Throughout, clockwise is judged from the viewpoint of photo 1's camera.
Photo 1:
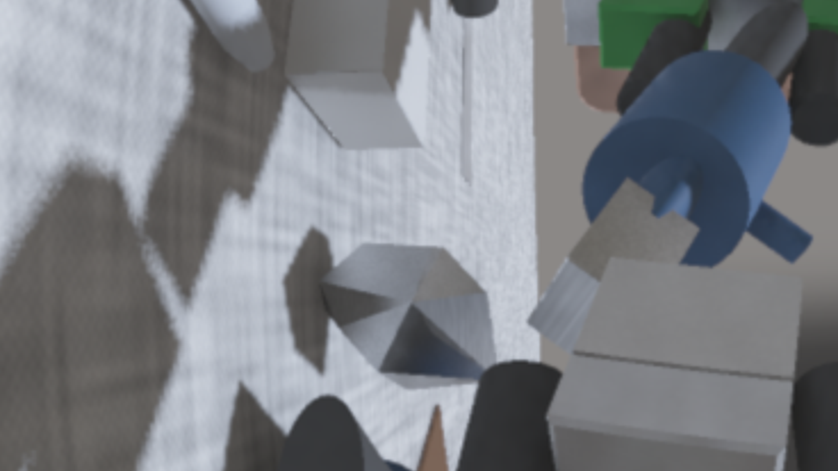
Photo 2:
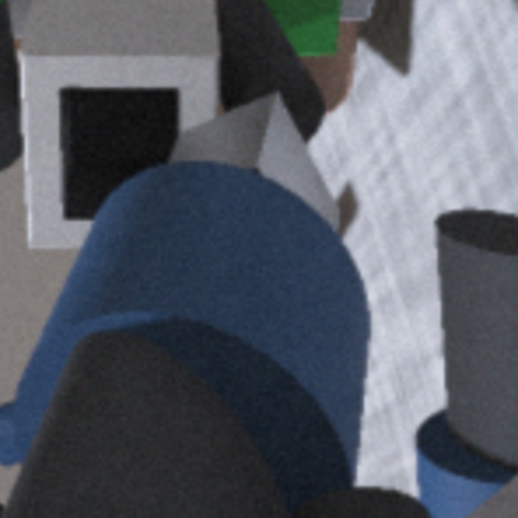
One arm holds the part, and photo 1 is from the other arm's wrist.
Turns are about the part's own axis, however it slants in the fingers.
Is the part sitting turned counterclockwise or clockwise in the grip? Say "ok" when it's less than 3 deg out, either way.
Clockwise

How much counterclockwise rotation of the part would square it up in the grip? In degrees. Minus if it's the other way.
30
